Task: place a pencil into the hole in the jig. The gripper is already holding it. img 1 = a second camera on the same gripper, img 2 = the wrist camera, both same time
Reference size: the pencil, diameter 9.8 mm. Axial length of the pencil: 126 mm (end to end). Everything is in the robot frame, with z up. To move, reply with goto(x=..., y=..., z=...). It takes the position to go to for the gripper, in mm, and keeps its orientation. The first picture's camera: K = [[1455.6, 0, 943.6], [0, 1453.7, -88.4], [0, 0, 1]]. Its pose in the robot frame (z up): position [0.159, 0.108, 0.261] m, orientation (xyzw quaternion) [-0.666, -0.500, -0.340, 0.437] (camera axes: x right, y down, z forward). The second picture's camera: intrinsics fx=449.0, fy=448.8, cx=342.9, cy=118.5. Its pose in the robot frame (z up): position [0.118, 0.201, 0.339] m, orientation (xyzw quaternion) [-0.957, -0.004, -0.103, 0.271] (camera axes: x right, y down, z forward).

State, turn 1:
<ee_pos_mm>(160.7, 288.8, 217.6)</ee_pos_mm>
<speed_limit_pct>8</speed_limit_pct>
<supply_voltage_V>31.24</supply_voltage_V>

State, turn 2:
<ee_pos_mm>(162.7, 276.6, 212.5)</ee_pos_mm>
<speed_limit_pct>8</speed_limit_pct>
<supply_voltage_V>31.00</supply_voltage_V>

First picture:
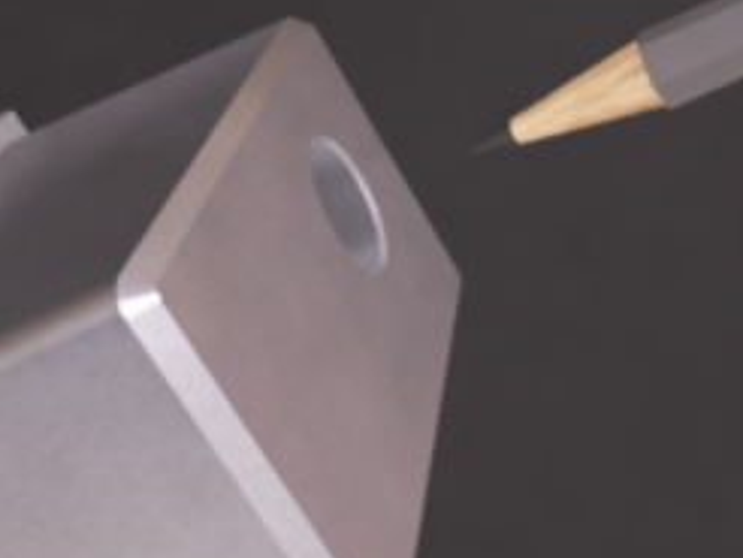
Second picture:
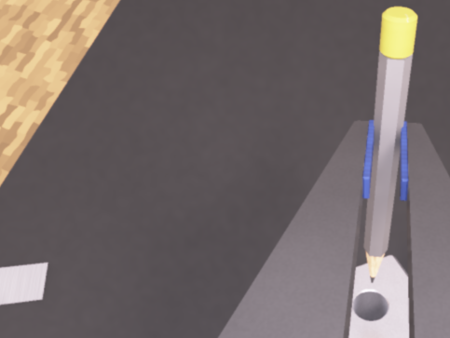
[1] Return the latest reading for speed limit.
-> 8%
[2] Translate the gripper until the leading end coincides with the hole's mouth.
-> goto(x=164.6, y=269.3, z=199.8)
